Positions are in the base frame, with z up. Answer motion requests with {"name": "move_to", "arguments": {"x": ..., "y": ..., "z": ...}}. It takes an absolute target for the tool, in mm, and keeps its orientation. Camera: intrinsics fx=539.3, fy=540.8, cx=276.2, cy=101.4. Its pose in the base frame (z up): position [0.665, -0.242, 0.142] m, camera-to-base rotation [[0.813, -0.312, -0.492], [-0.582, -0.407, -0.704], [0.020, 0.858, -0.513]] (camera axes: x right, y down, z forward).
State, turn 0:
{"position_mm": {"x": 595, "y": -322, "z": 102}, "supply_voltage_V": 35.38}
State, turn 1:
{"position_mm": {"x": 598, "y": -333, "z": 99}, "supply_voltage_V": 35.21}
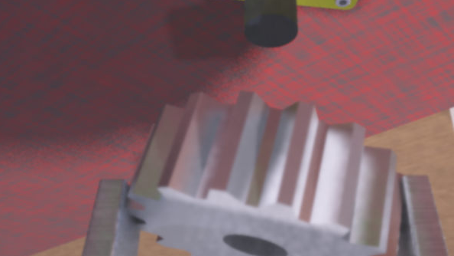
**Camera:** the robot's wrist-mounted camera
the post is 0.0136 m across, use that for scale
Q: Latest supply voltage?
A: 35.21 V
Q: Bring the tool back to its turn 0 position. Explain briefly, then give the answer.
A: Now at {"x": 598, "y": -333, "z": 99}
Move by {"x": -3, "y": 11, "z": 3}
x: 598 - 3 = 595
y: -333 + 11 = -322
z: 99 + 3 = 102
Answer: {"name": "move_to", "arguments": {"x": 595, "y": -322, "z": 102}}
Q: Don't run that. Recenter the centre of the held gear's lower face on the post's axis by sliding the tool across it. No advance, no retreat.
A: {"name": "move_to", "arguments": {"x": 601, "y": -328, "z": 99}}
